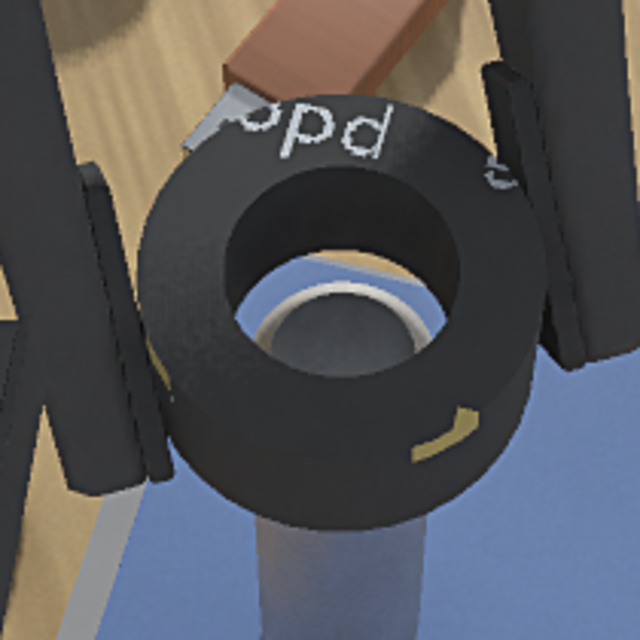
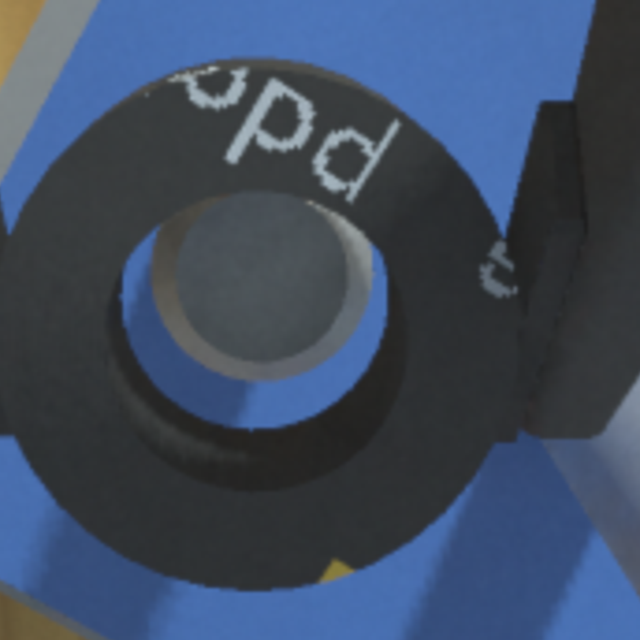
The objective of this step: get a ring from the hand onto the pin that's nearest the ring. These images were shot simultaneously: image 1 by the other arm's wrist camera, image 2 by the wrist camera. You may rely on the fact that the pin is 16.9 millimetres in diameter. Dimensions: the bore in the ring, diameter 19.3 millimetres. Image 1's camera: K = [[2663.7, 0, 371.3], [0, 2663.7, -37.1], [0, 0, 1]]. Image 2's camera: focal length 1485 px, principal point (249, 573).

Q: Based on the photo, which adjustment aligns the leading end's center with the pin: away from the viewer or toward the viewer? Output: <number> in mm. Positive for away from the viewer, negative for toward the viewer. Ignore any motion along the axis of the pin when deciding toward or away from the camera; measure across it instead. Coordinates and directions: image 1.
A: 1

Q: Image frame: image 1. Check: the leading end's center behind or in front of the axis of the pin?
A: In front

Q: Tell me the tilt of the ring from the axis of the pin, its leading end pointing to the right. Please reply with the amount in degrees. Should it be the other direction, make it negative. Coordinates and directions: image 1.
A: 0
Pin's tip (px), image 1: (342, 358)
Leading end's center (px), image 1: (340, 350)
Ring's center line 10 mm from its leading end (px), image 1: (341, 296)
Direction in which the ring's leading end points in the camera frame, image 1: [-0.02, 0.57, 0.82]
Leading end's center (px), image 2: (254, 300)
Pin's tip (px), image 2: (261, 277)
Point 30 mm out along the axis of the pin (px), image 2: (264, 377)
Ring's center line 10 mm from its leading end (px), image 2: (255, 330)
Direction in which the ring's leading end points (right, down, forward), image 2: [0.00, -0.37, 0.93]
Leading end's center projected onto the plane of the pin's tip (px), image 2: (254, 290)
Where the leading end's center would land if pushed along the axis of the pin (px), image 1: (340, 369)
